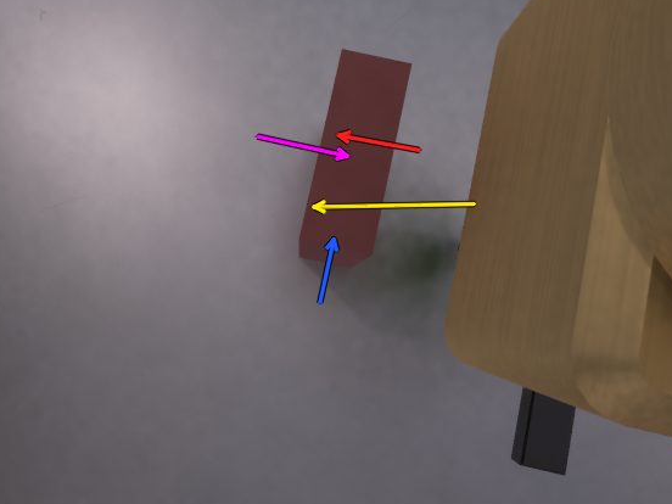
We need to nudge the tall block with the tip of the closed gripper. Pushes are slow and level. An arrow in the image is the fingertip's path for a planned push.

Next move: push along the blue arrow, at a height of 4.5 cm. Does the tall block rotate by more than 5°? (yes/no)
no
